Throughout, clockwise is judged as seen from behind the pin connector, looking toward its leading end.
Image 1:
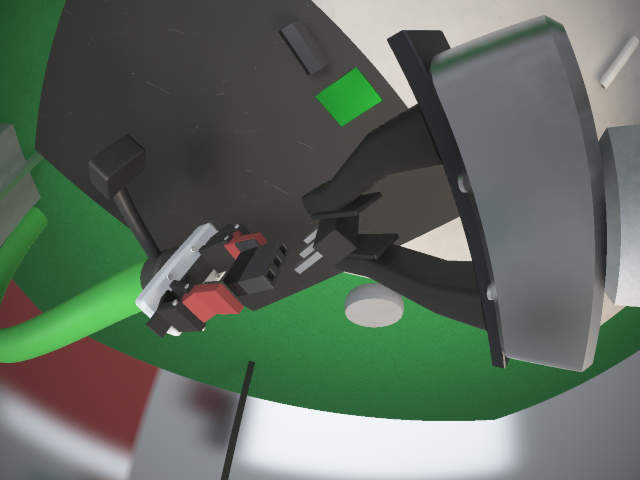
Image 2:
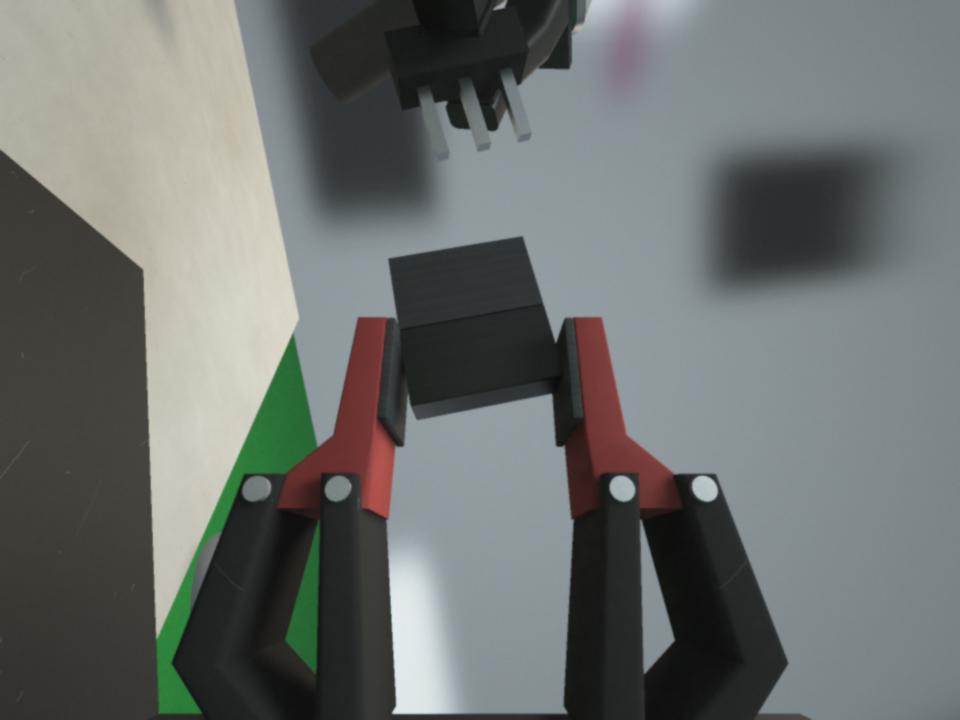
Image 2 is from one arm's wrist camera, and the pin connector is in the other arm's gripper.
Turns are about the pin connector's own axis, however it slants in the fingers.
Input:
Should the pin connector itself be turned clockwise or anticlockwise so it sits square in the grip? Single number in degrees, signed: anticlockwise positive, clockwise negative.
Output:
-12
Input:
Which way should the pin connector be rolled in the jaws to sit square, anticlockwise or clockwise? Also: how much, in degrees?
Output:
Clockwise, 12°
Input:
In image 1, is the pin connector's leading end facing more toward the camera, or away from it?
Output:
Away
